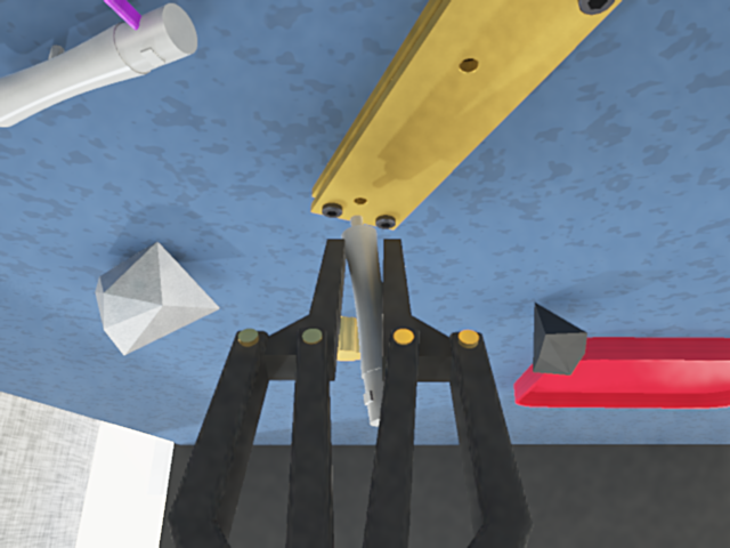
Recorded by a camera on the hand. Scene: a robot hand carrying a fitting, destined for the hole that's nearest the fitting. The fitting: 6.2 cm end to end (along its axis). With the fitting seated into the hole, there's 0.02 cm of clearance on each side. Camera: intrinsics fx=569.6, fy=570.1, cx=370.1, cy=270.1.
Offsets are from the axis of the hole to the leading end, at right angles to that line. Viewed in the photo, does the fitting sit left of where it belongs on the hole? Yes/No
Yes
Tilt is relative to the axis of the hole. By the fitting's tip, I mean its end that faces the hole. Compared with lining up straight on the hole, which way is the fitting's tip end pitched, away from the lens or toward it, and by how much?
Away from the lens, 4°
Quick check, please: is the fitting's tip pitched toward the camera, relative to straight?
No
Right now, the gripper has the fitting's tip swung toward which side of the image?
Left
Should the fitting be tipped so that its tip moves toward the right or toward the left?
Its tip should move toward the right.
